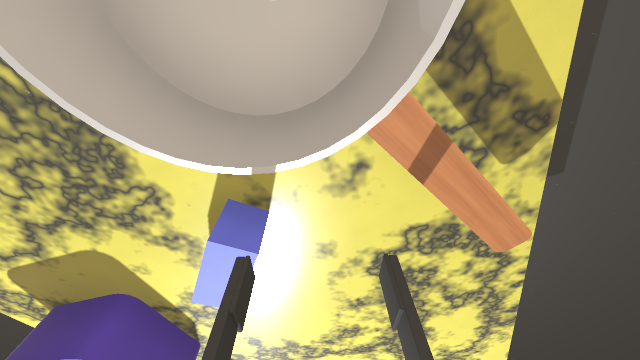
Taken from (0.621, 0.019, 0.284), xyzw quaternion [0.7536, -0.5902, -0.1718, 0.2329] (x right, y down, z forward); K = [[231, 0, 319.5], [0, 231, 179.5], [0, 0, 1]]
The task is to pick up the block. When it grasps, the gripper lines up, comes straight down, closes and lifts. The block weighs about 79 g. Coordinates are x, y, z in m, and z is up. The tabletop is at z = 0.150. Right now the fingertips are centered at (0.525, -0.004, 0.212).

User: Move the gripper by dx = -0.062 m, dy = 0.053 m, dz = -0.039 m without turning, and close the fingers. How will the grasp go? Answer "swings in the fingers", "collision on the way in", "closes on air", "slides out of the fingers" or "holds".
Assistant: holds

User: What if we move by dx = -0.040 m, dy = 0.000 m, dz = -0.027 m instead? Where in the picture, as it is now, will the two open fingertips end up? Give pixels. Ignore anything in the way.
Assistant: (256, 267) and (349, 266)

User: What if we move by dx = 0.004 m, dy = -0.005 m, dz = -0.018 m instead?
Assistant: (269, 235) and (383, 234)

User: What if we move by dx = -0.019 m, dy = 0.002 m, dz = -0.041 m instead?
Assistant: (261, 231) and (353, 230)
